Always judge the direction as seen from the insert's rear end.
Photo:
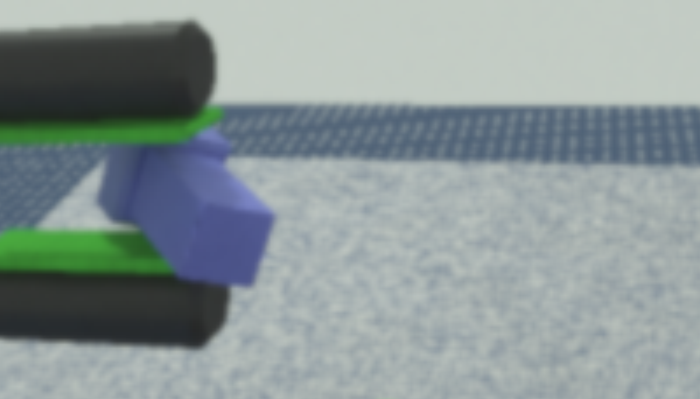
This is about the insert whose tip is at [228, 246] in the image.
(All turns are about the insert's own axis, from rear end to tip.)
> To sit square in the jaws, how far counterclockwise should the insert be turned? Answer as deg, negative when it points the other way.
-18.3
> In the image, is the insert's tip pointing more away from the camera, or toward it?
Toward
